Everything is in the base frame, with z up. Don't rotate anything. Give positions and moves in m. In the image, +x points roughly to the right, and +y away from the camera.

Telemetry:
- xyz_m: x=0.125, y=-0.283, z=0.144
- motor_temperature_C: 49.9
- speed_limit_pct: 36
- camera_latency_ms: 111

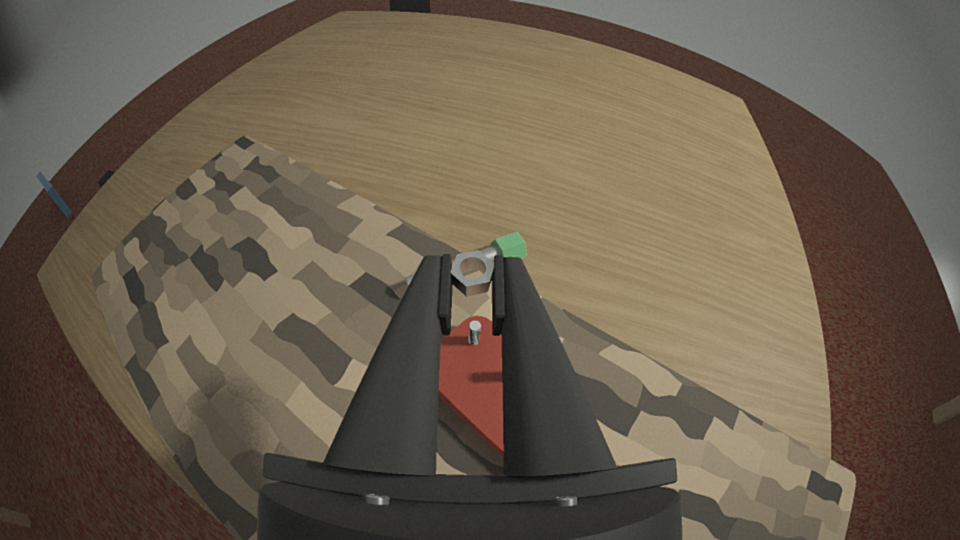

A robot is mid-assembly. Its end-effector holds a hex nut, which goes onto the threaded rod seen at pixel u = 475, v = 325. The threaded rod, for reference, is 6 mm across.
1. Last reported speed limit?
36%
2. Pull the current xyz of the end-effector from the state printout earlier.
x=0.125, y=-0.283, z=0.144
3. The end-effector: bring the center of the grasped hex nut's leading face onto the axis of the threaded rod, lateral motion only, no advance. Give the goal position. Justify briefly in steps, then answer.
Now at x=0.125, y=-0.283, z=0.144
Move by x=0.005, y=0.030, z=0.000
x: 0.125 + 0.005 = 0.130
y: -0.283 + 0.030 = -0.253
z: 0.144 + 0.000 = 0.144
Answer: x=0.130, y=-0.253, z=0.144
